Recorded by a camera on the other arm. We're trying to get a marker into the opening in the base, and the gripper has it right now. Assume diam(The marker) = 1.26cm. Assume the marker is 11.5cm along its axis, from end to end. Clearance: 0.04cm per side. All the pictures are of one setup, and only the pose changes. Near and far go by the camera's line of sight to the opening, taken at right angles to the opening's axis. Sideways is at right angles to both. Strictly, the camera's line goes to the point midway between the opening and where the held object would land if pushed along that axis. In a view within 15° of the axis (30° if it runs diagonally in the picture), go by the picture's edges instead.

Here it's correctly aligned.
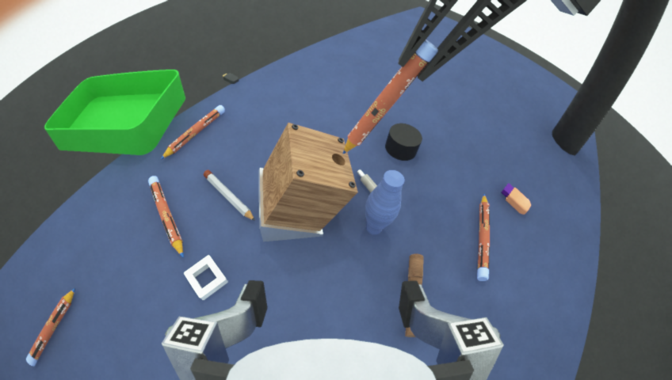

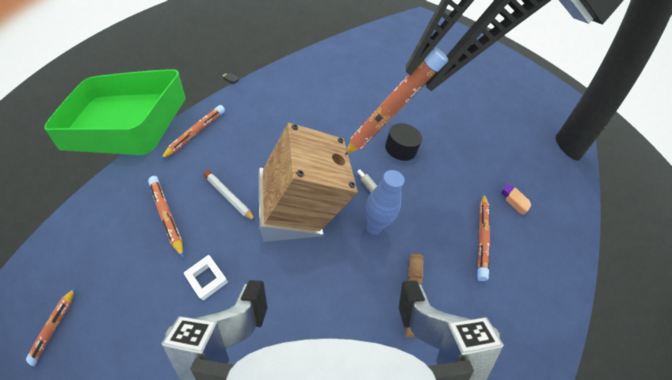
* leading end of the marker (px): (345, 154)
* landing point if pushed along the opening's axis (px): (339, 162)

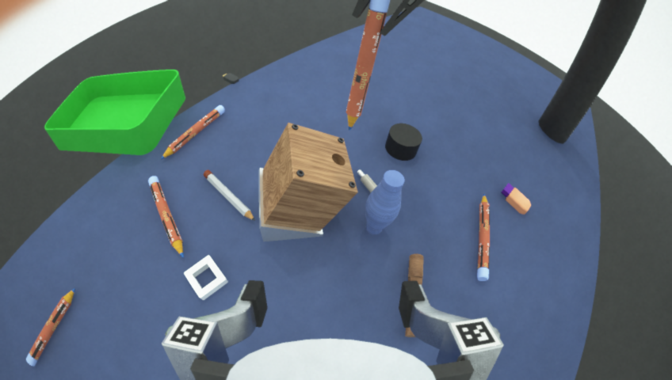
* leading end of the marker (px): (349, 129)
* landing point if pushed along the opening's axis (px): (336, 147)
